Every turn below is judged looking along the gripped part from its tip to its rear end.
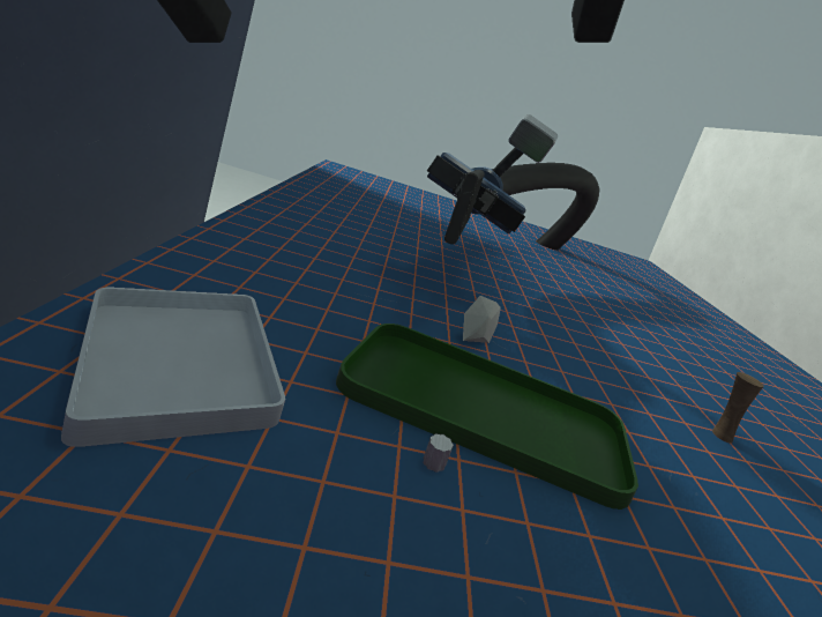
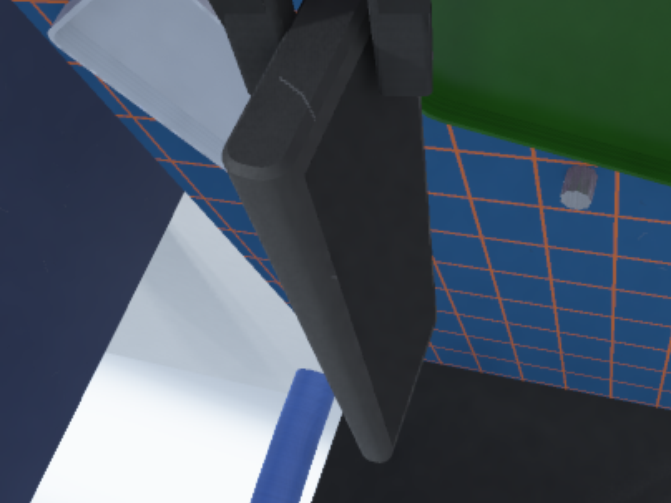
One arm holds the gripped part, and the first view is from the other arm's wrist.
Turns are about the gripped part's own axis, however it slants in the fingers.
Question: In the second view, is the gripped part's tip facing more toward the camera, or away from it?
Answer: away
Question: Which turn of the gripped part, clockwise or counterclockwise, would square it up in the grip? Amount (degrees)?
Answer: clockwise, 16.0°
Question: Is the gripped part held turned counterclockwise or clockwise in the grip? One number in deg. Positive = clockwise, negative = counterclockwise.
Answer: -16.0
